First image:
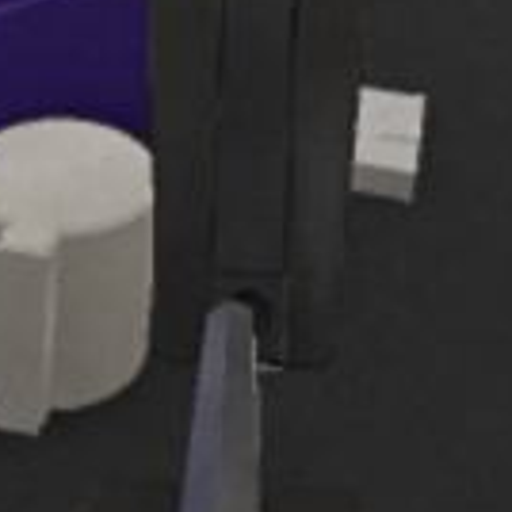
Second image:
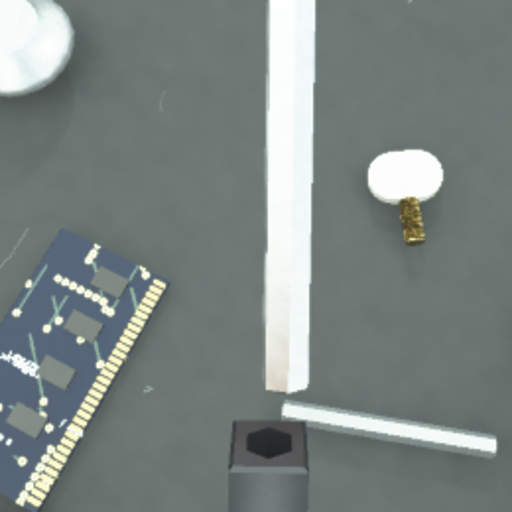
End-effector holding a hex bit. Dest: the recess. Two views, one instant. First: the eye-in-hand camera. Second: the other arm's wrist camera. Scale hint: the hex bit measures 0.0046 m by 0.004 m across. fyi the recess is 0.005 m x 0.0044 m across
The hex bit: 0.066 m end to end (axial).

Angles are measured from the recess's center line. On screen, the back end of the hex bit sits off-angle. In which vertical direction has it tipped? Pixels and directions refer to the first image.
Down
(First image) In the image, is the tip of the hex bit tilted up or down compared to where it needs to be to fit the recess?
up
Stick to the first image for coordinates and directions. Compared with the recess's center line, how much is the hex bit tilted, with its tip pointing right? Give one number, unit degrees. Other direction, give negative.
0.3
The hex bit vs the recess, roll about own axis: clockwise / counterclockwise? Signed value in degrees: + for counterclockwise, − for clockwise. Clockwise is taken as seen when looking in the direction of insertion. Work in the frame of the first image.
8.4
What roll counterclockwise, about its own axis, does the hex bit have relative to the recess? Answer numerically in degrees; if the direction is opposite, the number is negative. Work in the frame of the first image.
8.4
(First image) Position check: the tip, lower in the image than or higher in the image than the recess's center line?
lower
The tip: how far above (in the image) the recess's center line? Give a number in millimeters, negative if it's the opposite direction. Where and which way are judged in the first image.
-1.0
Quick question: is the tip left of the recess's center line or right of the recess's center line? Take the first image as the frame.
left
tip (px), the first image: (231, 325)
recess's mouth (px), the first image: (246, 316)
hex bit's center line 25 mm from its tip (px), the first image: (228, 387)
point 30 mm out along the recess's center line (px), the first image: (249, 295)
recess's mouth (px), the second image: (269, 442)
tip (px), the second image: (284, 387)
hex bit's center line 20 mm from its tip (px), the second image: (288, 175)
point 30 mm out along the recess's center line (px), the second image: (274, 135)
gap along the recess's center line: 5.4 mm
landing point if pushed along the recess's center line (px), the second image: (283, 436)
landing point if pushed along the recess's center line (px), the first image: (231, 327)
